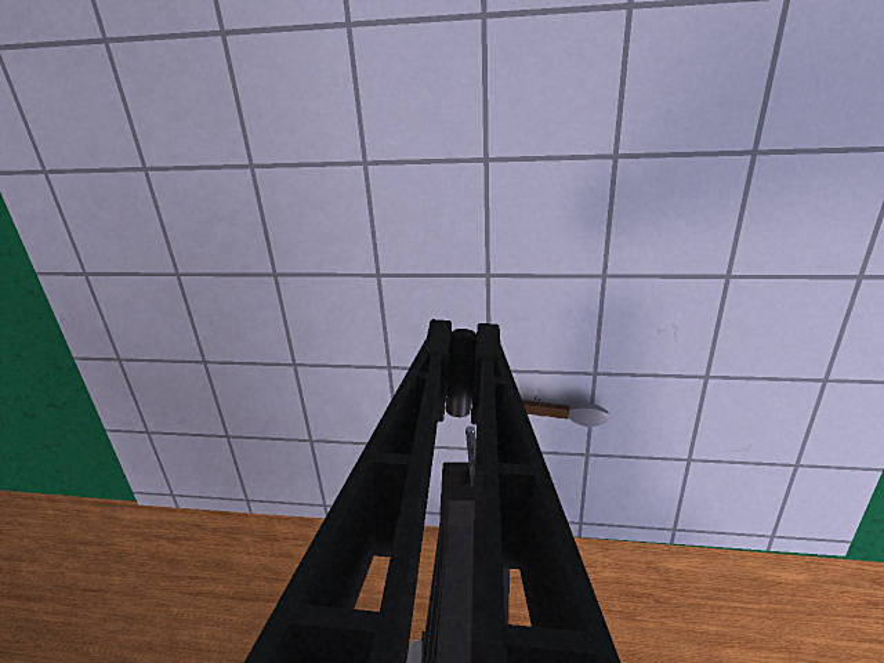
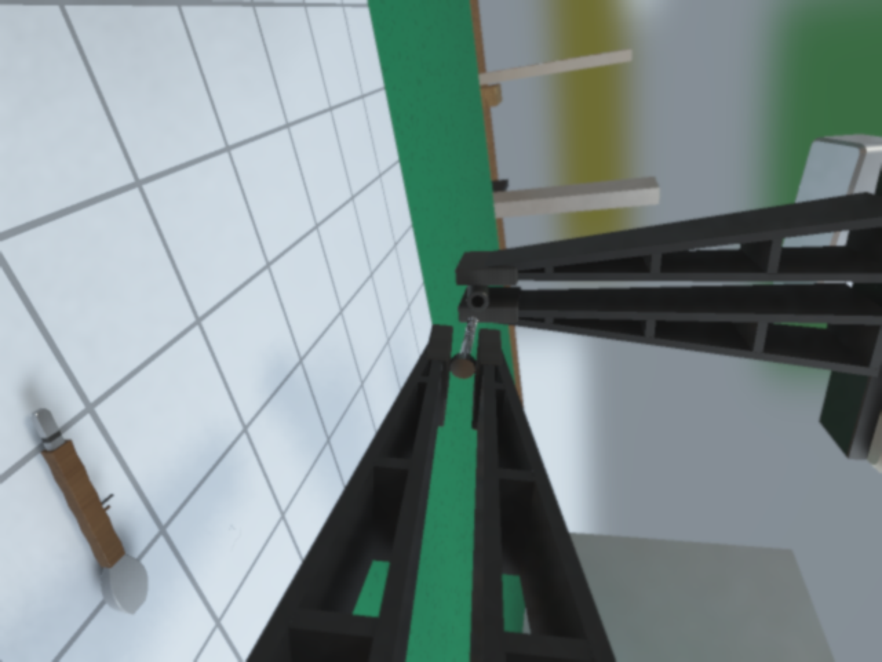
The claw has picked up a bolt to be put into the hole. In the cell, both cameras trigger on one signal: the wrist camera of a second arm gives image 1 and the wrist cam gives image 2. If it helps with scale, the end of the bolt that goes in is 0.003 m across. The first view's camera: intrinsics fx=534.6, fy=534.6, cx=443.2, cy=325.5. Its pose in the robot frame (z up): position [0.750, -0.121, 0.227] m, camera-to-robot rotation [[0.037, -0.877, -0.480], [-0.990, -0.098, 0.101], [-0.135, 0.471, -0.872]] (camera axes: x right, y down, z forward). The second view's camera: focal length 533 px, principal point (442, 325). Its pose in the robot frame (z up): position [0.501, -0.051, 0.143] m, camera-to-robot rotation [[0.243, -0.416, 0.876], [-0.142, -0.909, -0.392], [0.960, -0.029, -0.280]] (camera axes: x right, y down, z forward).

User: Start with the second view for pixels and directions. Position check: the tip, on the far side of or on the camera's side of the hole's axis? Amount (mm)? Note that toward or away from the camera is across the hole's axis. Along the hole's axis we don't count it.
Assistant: 4 mm to the far side
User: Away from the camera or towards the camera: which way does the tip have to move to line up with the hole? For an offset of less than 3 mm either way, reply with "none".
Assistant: towards
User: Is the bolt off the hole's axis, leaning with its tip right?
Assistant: yes
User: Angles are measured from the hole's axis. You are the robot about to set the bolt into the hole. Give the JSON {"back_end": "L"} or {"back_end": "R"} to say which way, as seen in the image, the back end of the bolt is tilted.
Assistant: {"back_end": "L"}
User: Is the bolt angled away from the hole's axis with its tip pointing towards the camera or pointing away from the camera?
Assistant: towards
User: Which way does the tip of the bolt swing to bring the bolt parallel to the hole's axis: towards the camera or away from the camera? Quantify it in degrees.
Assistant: 10° away
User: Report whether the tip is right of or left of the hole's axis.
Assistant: left
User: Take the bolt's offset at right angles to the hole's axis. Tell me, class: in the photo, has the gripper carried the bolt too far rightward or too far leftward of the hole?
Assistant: It has carried it too far leftward.
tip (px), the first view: (470, 428)
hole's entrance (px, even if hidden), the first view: (457, 412)
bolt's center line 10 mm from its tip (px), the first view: (473, 456)
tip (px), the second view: (472, 320)
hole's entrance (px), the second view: (477, 301)
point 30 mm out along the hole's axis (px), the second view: (476, 342)
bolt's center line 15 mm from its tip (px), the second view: (466, 348)
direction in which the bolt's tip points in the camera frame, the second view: [0.16, -0.54, 0.82]
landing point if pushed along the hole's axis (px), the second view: (473, 313)
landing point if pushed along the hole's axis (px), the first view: (471, 410)
